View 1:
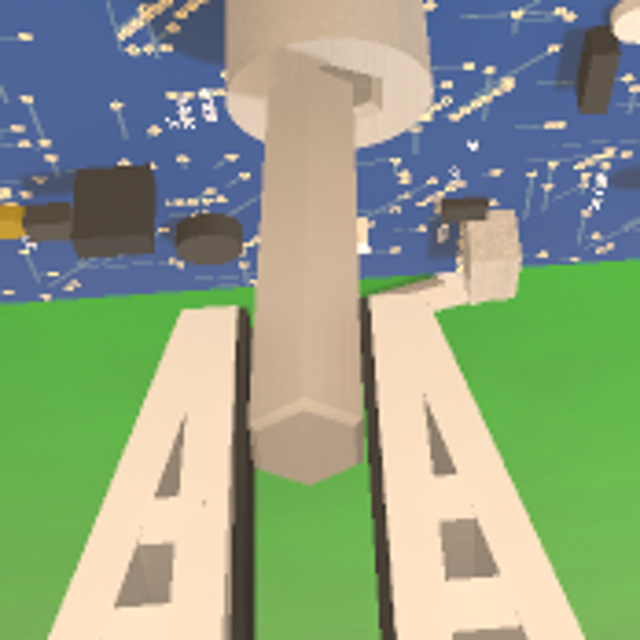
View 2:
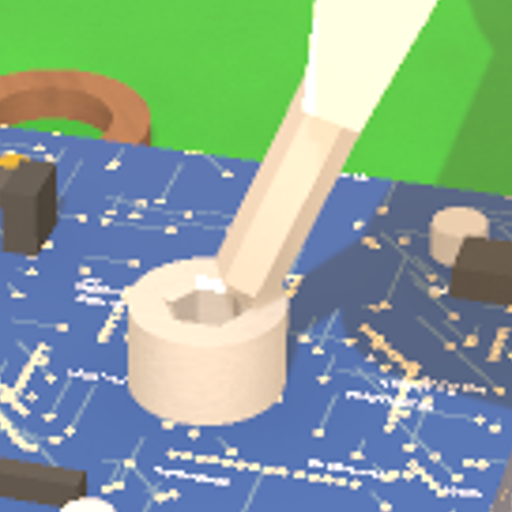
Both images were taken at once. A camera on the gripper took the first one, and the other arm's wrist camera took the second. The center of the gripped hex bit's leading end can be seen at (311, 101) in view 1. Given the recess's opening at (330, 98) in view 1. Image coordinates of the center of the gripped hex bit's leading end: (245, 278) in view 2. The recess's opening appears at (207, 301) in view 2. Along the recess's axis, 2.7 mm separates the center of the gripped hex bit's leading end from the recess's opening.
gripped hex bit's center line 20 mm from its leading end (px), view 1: (309, 265)
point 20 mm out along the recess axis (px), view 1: (342, 311)
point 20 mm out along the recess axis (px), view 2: (209, 143)
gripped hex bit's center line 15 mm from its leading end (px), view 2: (297, 173)
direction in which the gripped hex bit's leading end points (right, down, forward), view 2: [-0.32, 0.63, 0.71]
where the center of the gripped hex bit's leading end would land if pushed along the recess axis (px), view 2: (244, 299)
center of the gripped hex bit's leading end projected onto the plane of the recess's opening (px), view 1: (310, 74)
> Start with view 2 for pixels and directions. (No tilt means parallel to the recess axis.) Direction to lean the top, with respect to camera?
Away from the camera.
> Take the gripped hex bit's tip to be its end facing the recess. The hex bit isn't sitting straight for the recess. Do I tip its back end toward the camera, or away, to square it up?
Away
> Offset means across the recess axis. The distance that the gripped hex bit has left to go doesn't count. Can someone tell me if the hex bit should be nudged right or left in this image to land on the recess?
It should be nudged left.
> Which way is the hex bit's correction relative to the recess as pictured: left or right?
Left
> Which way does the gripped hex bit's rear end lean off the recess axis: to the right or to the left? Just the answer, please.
right
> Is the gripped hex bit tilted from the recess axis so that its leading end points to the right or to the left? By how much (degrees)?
21 degrees left
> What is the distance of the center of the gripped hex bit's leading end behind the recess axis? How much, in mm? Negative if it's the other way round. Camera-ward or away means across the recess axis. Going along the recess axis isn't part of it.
+0.5
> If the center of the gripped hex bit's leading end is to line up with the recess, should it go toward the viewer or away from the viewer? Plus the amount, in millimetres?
0.5 mm toward
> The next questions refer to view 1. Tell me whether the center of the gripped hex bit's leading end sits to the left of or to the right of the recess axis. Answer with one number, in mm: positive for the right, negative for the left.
-1.6
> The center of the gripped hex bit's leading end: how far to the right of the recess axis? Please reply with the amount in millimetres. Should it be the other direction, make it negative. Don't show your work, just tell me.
-1.6
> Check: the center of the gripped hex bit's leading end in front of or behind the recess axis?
in front
